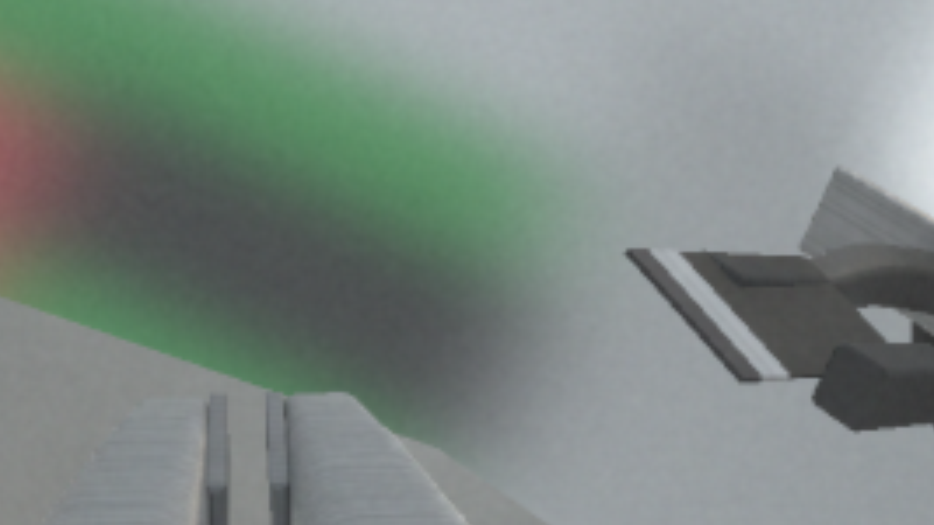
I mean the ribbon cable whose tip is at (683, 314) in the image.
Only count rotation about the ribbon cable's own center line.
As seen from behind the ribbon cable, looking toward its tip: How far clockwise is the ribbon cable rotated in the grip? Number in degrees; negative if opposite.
-13
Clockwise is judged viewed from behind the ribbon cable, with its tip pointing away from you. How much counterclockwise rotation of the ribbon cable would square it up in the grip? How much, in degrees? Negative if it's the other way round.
-13
